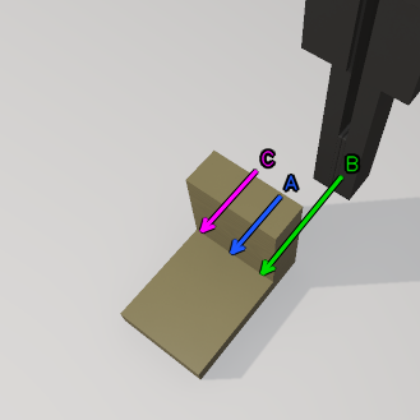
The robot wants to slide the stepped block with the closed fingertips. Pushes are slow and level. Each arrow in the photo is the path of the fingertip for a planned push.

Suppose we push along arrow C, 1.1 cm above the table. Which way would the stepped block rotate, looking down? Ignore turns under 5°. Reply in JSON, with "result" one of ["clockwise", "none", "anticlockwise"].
{"result": "anticlockwise"}
